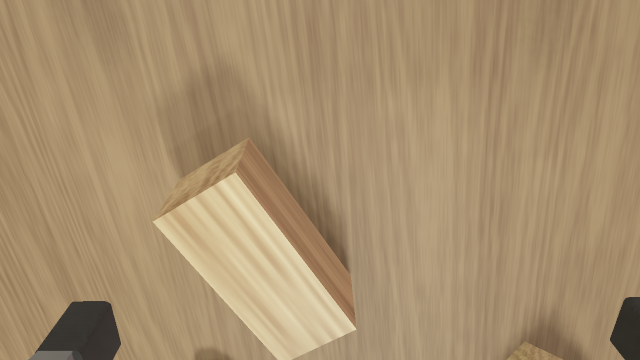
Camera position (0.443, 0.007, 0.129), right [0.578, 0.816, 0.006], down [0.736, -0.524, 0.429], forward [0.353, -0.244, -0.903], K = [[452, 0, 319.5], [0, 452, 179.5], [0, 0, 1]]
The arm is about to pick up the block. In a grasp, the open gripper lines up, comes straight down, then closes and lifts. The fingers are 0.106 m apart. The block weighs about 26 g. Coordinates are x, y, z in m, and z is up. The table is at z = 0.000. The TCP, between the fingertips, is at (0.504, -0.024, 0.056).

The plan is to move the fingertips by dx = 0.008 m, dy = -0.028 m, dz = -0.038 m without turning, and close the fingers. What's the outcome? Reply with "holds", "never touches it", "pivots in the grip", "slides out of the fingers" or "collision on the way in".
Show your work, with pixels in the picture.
Open fingertips: (120, 290) and (462, 288)
Their height above the table: 0.017 m
Way in: clear.
The fingers overlap it by 0.009 m from their tips.
Width at the pads: 0.038 m
Once gripped, the pads press on it about 10° from head-on.
Weight: about 26 g
Center of mass: (265, 252), 0.013 m horizontally from the middle of where it's gripped
The pads can hold that.
Answer: holds
